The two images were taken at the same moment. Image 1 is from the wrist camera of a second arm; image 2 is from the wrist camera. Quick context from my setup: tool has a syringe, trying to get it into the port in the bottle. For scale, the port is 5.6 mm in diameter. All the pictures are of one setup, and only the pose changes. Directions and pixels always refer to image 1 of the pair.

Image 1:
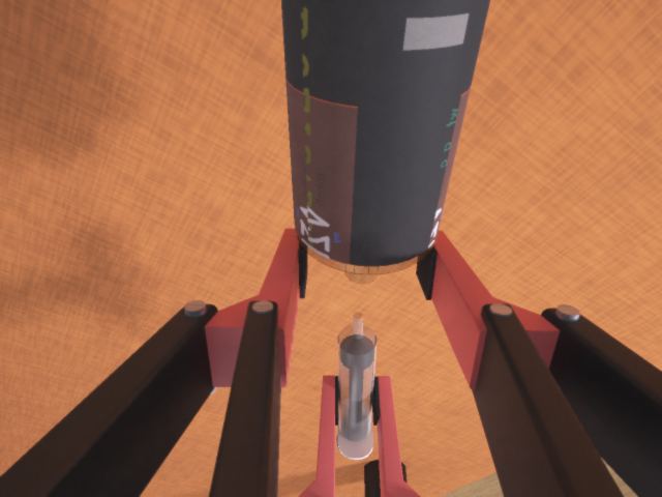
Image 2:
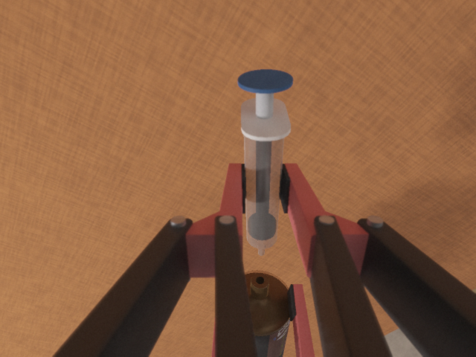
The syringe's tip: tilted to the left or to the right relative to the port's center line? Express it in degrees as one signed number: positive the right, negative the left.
-2
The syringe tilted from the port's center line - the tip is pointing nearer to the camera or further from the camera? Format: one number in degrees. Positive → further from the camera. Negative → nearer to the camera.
2
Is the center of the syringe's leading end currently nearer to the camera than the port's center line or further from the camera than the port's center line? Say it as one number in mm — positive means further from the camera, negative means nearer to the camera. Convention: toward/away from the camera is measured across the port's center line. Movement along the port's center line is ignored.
1.6
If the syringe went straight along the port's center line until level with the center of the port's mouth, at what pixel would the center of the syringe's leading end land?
(361, 270)

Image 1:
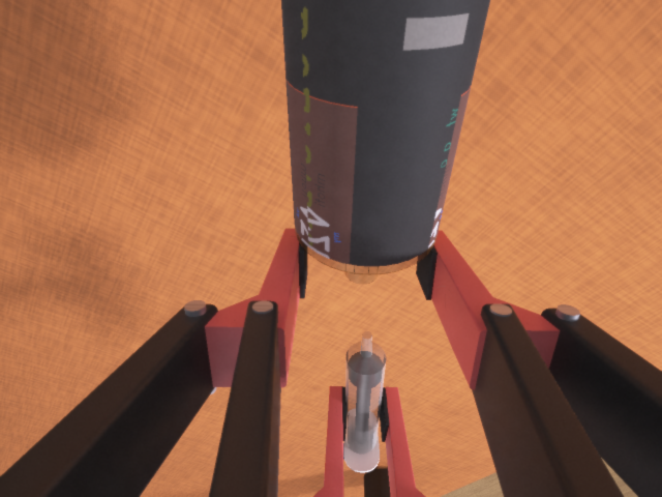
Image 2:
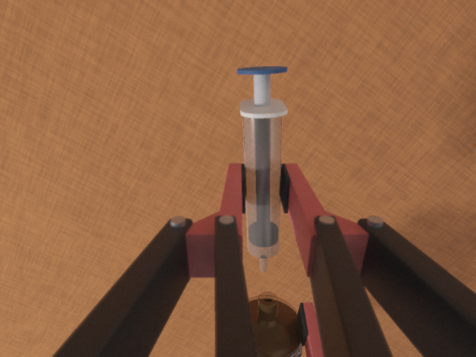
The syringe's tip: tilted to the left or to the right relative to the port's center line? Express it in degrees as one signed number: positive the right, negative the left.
-2
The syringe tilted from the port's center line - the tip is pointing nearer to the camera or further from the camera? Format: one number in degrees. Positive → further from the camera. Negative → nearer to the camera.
0
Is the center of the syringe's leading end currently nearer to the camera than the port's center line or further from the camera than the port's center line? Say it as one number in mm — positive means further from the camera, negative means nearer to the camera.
-5.8
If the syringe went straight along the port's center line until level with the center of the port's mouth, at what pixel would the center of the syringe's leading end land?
(372, 285)
